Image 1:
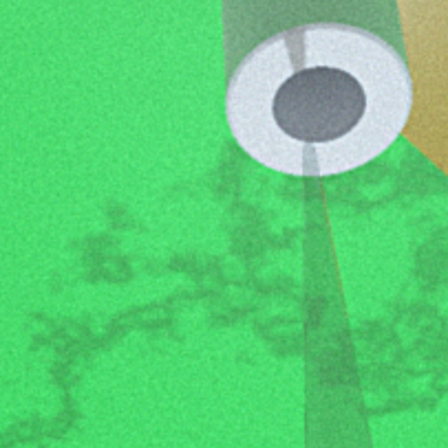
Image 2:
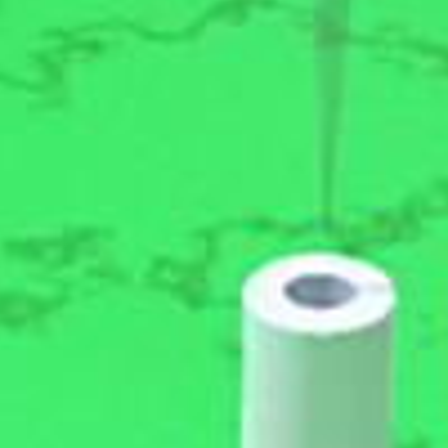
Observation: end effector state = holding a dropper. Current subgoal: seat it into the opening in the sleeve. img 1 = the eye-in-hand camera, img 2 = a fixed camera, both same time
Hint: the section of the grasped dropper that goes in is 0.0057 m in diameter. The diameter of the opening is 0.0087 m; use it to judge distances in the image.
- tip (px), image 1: [308, 147]
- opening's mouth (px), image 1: [319, 105]
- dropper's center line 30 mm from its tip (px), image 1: [332, 390]
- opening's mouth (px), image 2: [320, 291]
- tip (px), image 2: [324, 238]
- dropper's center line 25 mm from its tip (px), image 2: [330, 35]
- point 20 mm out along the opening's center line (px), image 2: [324, 133]
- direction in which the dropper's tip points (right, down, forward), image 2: [-0.02, 0.83, 0.55]
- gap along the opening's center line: 6.2 mm
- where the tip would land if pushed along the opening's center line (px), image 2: [323, 285]
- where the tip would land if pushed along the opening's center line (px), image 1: [304, 105]
